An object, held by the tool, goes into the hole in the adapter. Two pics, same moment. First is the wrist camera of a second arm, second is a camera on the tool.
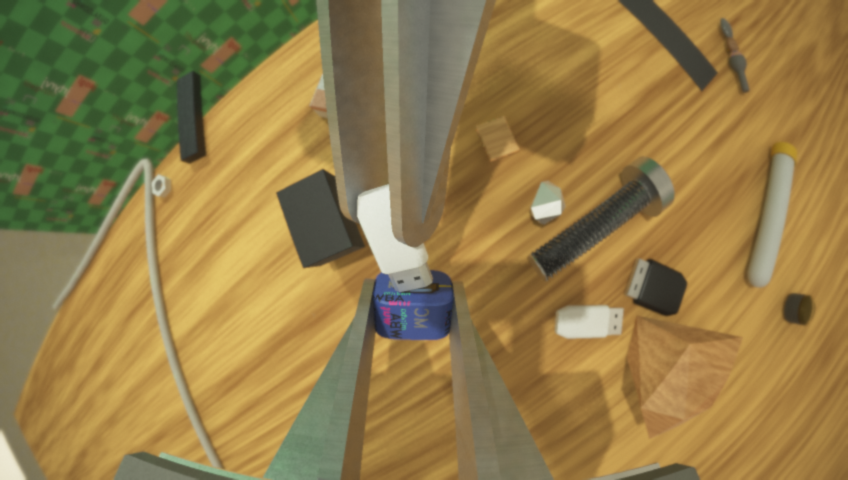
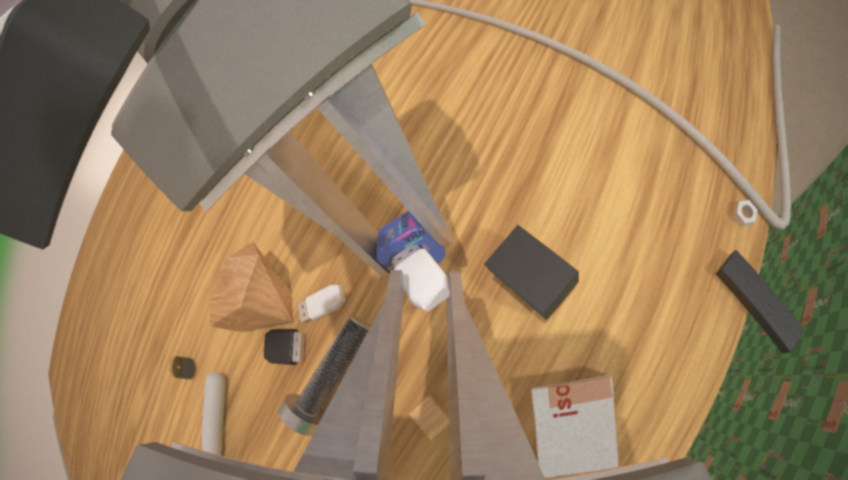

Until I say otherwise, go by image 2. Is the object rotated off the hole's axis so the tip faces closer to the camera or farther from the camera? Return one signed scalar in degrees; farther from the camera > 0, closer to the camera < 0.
12
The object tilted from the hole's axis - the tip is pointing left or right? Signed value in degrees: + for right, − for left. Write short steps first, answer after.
Tip at (404, 253)
30 mm back along its center line: (428, 289)
If it were straight, that would be at (407, 303)
The difference has a component of 22.4 px right
At about 2.58 px/mm, that's 22.4 / 2.58 = 8.7 mm
Its back end leans asin(8.7 / 30) = 17° that way, so its tip points left
Final answer: -17
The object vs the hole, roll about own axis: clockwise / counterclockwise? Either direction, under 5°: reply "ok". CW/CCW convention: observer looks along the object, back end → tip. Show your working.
Across its tip, its midline runs from (392, 262) to (417, 244)
Matched to the hole, that would run from (393, 264) to (416, 243)
So it's rolled about 8° clockwise
Final answer: Clockwise
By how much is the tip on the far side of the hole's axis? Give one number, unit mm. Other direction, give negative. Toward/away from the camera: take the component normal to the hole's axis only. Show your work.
Image 2: tip at (404, 253), hole at (406, 255)
Image 1: tip at (413, 286), hole at (416, 287)
Let g be the gap along the axis, d the offset away from image 2's camera, and s the offset to the right in image 2
s ≈ -0.9 mm
In image 2 it looks -0.6 mm out along the axis: 0.66 g + 0.75 d = -0.6
In image 1 it looks -1.0 mm across the axis (right is positive): 0.56 d - 0.83 s = -1.0
Solving: g = 2.6 mm, d = -3.1 mm
Final answer: -3.1
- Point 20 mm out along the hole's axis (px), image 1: (417, 238)
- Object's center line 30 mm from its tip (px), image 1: (383, 210)
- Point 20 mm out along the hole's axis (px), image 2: (408, 286)
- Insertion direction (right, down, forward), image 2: [-0.06, -0.63, 0.78]
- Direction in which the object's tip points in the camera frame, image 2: [-0.34, -0.42, 0.84]
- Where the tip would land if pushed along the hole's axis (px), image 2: (404, 250)
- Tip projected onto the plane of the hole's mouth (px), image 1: (413, 292)
